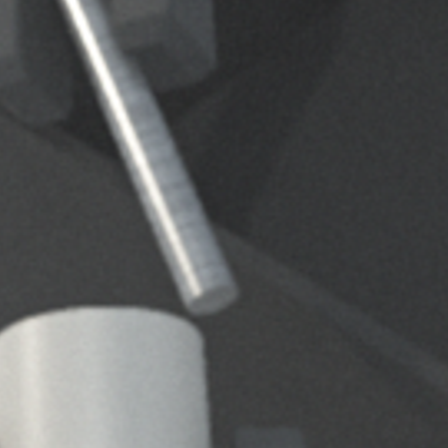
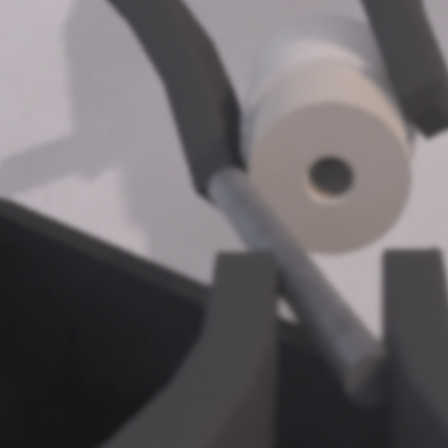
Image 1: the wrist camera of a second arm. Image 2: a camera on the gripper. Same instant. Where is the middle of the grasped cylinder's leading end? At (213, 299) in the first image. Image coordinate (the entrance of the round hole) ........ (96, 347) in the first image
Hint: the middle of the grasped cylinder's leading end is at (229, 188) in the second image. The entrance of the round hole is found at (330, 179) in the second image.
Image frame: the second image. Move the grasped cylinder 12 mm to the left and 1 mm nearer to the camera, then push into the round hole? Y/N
No. That move goes the wrong way. Swing the grasped cylinder's back end 17° to the left and 3° further from the camera, pivoting on its tip. Move the grasped cylinder 12 mm to the right and 1 mm nearer to the camera. Then push it straight in.
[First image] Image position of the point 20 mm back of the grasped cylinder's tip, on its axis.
(137, 124)
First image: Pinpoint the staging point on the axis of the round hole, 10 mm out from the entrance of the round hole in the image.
(91, 247)
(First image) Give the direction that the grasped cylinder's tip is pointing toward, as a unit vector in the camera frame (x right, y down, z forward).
[0.33, 0.79, -0.51]
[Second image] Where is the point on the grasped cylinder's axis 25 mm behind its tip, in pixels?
(289, 268)
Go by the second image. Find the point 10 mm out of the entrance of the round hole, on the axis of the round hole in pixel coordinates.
(330, 212)
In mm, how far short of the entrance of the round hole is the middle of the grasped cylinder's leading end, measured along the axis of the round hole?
2 mm
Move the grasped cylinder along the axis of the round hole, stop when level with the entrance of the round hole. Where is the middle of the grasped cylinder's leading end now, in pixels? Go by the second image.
(230, 181)
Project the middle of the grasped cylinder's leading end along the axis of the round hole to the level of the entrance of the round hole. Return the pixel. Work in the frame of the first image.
(215, 322)
